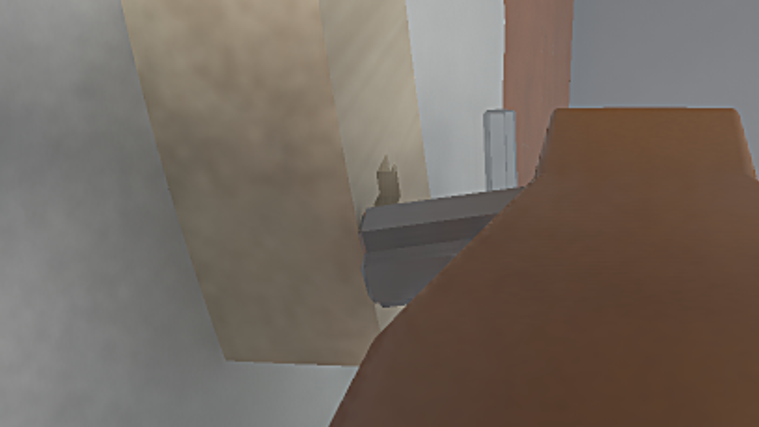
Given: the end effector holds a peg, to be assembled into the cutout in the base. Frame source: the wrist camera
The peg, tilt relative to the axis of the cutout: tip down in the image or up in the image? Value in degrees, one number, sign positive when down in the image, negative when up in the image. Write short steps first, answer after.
Tip at (369, 259)
10 mm back along its center line: (450, 248)
If it were straight, that would be at (450, 259)
The difference has a component of 11.1 px up in the image
At about 8.51 px/mm, that's 11.1 / 8.51 = 1.3 mm
Its tail end leans asin(1.3 / 10) = 7° that way, so its tip points down in the image
So: 7
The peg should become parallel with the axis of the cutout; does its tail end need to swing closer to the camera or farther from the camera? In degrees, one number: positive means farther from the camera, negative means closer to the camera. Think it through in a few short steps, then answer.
Tip at (369, 259)
10 mm back along its center line: (450, 248)
If it were straight, that would be at (450, 259)
The difference has a component of 1.5 px farther from the camera
At about 1.87 px/mm, that's 1.5 / 1.87 = 0.8 mm
Its tail end leans asin(0.8 / 10) = 5° that way, so its tip points closer to the camera
So: -5
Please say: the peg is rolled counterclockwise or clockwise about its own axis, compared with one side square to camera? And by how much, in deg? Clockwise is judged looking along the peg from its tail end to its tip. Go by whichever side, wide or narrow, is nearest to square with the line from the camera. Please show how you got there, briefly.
Across its tip, its midline runs from (359, 225) to (379, 291)
Square to the camera, that would run from (364, 218) to (375, 299)
So it's rolled about 33° counterclockwise
So: Counterclockwise, 33°
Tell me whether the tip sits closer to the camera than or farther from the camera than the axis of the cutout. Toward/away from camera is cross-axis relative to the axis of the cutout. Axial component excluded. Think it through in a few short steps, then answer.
Tip at (369, 259), cutout at (387, 200)
Gap along the axis ≈ 0.9 mm
Pushed straight in, it lands at (362, 259)
Its miss has a component of 25.8 px closer to the camera
Scale that way ≈ 2.37 px/mm
Offset = 25.8 / 2.37 = 10.9 mm
So: Closer
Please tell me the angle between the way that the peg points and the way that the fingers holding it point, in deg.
98°
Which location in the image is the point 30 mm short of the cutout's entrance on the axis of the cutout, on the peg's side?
(615, 199)
